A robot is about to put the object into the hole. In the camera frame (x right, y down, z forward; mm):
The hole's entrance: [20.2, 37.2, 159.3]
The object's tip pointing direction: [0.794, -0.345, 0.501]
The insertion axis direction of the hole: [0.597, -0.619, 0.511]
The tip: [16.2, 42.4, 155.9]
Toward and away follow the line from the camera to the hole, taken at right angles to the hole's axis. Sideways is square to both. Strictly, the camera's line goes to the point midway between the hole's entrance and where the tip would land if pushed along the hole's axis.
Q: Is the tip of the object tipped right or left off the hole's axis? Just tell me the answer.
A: Right
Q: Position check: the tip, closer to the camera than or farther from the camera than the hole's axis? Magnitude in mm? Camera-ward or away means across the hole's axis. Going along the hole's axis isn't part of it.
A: Farther, 1 mm
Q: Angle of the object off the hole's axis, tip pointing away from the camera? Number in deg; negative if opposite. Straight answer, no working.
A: 7
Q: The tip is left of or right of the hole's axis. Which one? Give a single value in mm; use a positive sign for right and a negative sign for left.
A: 1
